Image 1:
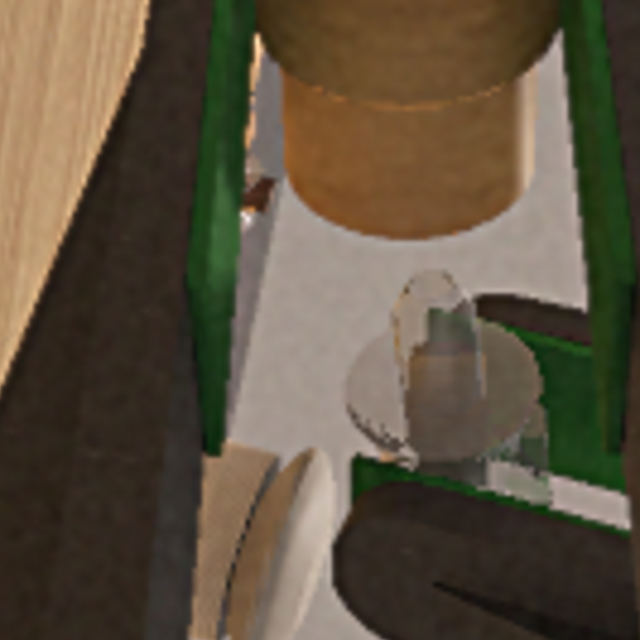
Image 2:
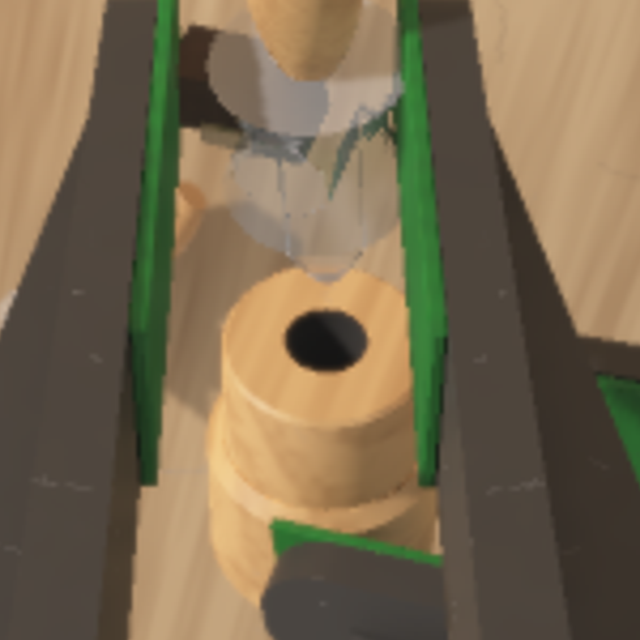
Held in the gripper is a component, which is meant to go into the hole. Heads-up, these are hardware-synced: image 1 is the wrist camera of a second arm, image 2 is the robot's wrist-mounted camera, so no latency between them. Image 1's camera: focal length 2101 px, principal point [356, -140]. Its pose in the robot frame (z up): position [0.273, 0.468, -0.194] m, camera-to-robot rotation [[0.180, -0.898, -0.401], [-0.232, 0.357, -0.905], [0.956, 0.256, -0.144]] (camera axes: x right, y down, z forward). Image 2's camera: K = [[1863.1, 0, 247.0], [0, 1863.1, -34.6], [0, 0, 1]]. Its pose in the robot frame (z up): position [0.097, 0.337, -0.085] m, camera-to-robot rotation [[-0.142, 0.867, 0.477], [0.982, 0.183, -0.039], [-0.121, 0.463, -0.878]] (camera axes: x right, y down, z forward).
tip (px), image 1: [430, 283]
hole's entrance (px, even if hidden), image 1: [409, 164]
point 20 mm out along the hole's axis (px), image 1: [412, 381]
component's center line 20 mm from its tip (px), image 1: [453, 478]
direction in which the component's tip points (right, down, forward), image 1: [-0.11, -0.85, -0.52]
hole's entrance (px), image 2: [326, 340]
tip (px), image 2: [327, 266]
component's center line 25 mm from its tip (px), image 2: [308, 36]
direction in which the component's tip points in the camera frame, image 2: [0.08, 0.75, 0.66]
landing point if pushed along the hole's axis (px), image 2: [326, 354]
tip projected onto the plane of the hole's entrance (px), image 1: [429, 167]

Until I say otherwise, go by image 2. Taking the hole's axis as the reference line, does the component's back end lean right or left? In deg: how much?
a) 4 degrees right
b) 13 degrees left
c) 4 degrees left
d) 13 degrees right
c

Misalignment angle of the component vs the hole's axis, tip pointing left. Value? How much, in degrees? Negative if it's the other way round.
-4

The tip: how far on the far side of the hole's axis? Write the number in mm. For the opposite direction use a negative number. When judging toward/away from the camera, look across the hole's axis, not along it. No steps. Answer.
-1

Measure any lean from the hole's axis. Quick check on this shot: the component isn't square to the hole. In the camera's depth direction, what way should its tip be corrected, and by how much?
Toward the camera, 4°

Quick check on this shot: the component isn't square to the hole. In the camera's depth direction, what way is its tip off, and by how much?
Away from the camera, 4°

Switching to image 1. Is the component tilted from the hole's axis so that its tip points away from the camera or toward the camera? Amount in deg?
toward, 2 degrees

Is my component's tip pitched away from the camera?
No.
